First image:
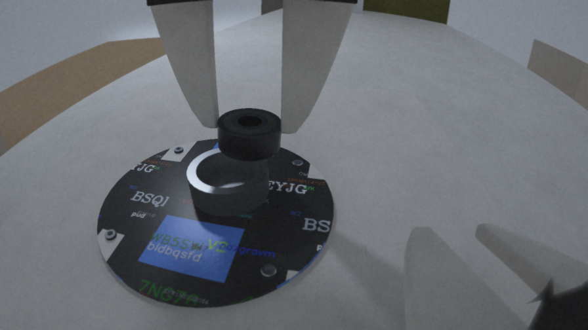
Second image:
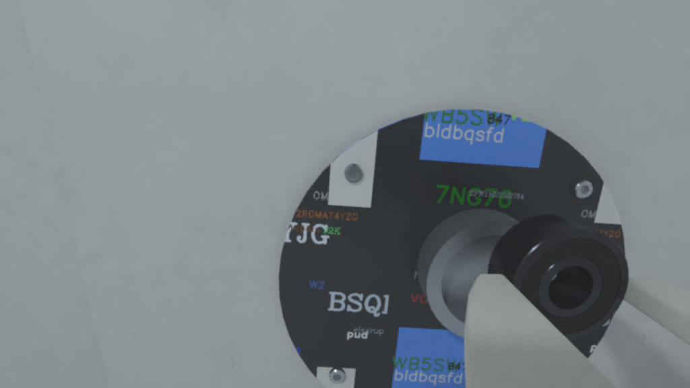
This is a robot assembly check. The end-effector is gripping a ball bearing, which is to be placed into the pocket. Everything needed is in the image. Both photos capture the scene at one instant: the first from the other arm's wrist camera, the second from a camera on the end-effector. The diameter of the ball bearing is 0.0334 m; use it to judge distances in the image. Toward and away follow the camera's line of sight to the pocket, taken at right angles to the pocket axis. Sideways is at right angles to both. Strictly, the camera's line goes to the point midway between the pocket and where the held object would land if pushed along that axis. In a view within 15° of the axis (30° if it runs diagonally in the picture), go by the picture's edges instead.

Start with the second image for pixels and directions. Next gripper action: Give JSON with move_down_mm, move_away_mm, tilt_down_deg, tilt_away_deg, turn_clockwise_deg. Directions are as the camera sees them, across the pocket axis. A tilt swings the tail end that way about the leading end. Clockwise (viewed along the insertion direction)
{"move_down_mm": 14.4, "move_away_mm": -0.6, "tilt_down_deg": 2, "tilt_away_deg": -3, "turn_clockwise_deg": 0}
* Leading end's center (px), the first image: (249, 143)
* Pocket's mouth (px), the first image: (227, 167)
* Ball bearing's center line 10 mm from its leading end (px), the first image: (249, 127)
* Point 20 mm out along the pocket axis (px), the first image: (224, 134)
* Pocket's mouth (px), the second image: (491, 283)
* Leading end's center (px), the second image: (540, 266)
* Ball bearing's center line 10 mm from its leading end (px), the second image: (562, 281)
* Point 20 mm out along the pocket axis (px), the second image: (520, 316)
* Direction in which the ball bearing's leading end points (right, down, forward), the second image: [-0.08, -0.23, 0.97]
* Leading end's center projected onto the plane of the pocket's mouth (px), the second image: (525, 254)
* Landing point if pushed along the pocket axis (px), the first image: (250, 158)
